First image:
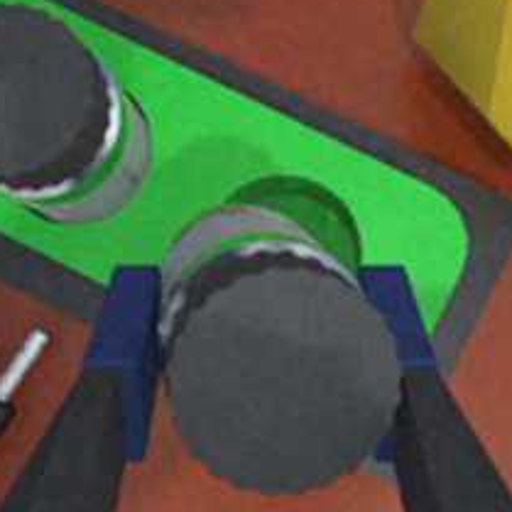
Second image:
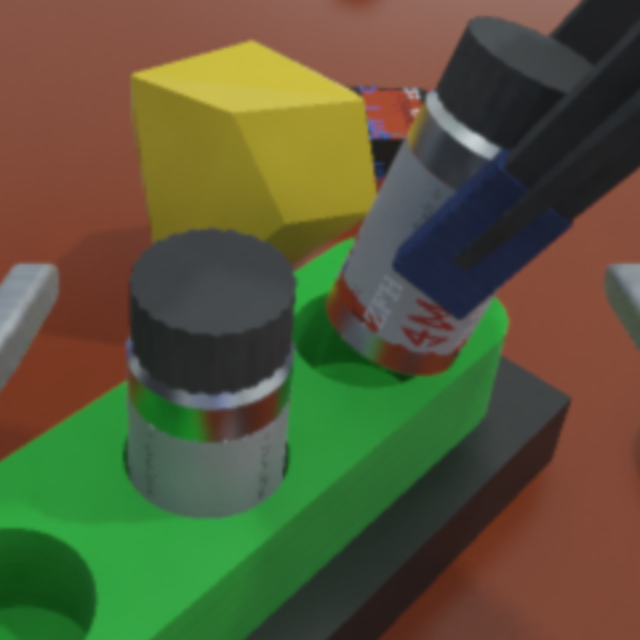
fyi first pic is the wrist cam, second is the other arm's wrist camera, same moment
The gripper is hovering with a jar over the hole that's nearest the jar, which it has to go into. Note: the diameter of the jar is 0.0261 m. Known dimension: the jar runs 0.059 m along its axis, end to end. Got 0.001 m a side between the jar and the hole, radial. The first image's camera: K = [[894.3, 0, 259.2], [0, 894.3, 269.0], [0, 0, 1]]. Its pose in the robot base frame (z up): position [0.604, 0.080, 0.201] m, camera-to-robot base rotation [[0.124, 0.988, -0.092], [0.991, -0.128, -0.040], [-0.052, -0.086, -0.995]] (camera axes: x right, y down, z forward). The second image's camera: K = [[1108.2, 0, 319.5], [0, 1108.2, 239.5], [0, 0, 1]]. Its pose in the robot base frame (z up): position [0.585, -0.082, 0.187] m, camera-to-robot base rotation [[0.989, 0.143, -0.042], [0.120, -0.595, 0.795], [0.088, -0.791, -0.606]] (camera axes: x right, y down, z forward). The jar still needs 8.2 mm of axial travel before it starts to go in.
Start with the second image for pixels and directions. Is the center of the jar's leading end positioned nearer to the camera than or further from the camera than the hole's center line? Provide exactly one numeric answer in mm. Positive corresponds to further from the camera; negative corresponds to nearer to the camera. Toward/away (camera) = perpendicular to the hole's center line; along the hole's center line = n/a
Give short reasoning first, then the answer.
Leading end at (387, 333), hole at (363, 335)
Gap along the axis ≈ 8.2 mm
Pushed straight in, it lands at (382, 366)
Its miss has a component of 27.1 px nearer to the camera
Scale that way ≈ 3.57 px/mm
Offset = 27.1 / 3.57 = 7.6 mm
=> -7.6
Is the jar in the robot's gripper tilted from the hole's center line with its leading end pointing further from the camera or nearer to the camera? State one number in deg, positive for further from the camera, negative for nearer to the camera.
-8
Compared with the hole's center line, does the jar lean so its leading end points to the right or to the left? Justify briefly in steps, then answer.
Leading end at (387, 333)
50 mm back along its center line: (513, 102)
If it were straight, that would be at (428, 96)
The difference has a component of 87.9 px to the right
At about 6.35 px/mm, that's 87.9 / 6.35 = 13.8 mm
Its tail end leans asin(13.8 / 50) = 16° that way, so its leading end points to the left
=> Left
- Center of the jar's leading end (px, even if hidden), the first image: (239, 278)
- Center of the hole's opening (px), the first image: (282, 252)
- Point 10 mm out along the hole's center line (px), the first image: (281, 246)
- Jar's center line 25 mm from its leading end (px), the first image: (253, 311)
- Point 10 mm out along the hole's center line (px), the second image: (369, 296)
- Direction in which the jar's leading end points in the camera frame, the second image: [-0.38, 0.78, 0.49]
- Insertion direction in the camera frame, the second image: [-0.09, 0.79, 0.61]
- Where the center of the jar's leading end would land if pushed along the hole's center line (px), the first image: (242, 281)
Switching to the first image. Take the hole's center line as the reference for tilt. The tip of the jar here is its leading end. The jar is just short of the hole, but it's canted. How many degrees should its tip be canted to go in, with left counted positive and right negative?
-9°
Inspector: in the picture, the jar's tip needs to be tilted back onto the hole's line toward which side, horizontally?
Right
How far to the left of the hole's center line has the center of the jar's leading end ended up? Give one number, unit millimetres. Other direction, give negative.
7.1
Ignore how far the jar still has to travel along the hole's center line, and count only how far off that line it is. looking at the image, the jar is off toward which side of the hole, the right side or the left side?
the left side
